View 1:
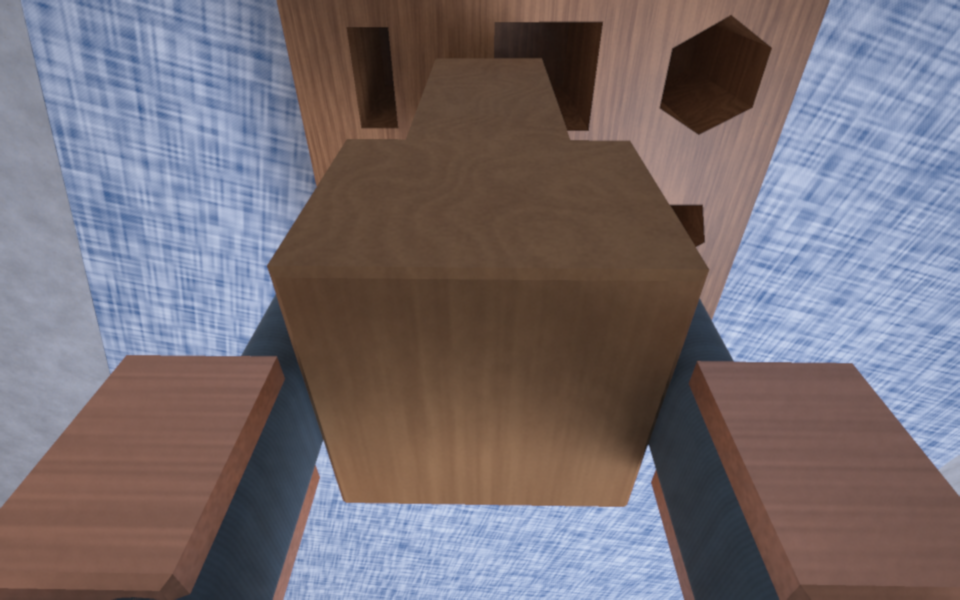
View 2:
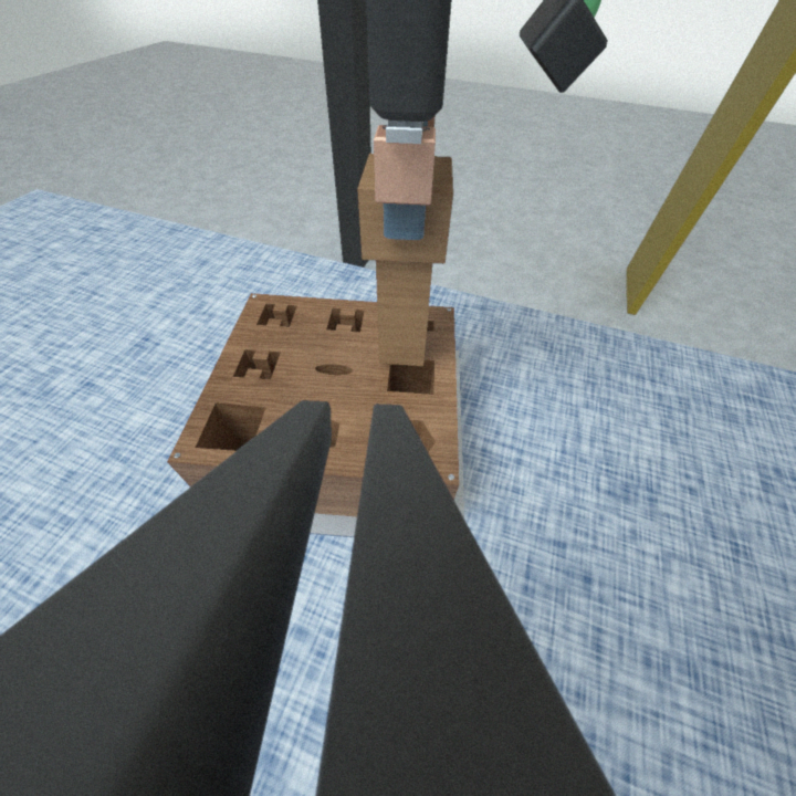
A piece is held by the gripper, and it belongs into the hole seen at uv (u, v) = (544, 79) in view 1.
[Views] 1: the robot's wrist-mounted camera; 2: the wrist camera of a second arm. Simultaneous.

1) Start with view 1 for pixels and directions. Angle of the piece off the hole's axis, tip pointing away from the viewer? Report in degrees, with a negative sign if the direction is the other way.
0

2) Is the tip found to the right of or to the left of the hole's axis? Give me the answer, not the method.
Left

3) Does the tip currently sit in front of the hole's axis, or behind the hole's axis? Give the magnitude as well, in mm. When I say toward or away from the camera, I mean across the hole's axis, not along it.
2.2 mm behind

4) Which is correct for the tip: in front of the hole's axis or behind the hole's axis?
Behind

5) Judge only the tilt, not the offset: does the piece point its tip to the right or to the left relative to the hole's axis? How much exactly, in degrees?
2° right

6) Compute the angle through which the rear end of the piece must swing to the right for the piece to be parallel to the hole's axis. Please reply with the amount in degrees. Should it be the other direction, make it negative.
+2
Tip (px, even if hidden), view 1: [488, 111]
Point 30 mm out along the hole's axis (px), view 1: [555, 102]
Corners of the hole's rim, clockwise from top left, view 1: [494, 21], [603, 21], [588, 130], [492, 131]
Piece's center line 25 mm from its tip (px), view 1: [488, 135]
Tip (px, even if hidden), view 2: [402, 350]
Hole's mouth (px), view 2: [411, 375]
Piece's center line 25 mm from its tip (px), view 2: [403, 328]
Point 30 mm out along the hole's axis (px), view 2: [413, 350]
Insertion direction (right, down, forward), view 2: [-0.03, 0.61, 0.79]
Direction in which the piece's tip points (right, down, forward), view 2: [-0.01, 0.64, 0.77]
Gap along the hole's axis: 7.4 mm
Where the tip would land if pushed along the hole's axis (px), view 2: [402, 356]
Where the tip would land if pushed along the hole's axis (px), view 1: [487, 105]

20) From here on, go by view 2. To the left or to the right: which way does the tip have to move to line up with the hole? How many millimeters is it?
9.2 mm right

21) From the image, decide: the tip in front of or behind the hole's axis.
Behind
